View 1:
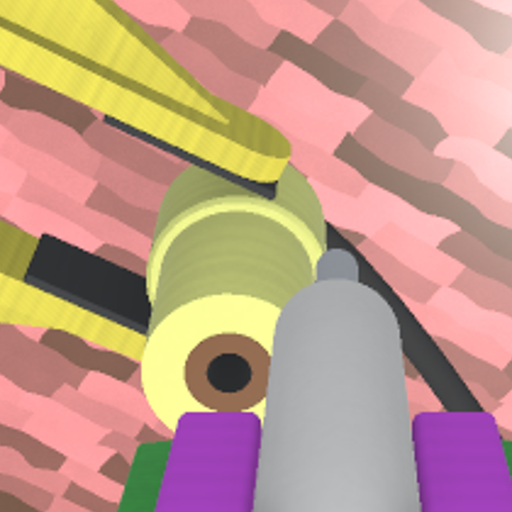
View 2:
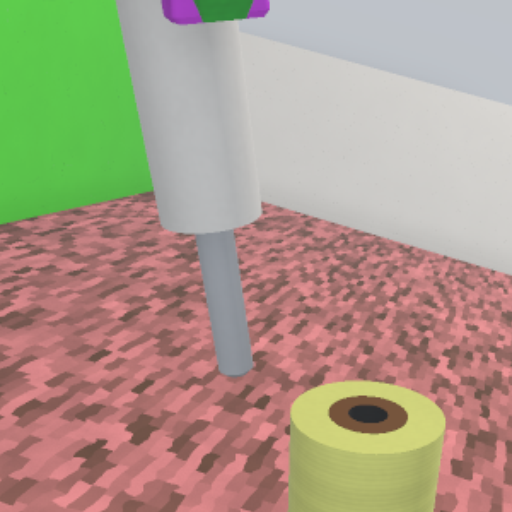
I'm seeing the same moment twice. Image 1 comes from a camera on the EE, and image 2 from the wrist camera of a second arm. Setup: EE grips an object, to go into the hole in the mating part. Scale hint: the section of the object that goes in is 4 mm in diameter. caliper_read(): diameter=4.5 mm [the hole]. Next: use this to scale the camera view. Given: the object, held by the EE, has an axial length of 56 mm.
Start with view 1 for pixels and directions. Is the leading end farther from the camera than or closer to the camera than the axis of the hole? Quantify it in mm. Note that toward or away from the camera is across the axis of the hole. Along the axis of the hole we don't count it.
closer, 12.5 mm
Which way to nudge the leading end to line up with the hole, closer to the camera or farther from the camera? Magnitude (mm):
farther, 12.5 mm
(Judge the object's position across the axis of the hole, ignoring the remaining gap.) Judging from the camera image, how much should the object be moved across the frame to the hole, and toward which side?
10.2 mm toward the left
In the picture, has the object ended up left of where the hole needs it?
No
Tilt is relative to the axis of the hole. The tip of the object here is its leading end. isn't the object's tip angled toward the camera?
no
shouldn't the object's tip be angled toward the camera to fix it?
yes
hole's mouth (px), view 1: [229, 373]
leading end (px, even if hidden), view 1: [336, 267]
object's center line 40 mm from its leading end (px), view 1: [336, 466]
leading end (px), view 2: [236, 371]
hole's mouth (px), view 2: [368, 414]
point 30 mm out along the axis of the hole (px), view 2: [391, 123]
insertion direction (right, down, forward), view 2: [-0.06, 0.88, 0.47]
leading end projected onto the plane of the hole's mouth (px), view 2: [237, 385]
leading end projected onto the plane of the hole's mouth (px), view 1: [336, 258]
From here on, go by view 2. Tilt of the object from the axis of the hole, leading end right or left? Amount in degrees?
right, 7°
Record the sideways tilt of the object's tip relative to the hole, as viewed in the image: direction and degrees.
Right, 7°
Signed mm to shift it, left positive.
-15.0 mm
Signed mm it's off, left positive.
15.0 mm
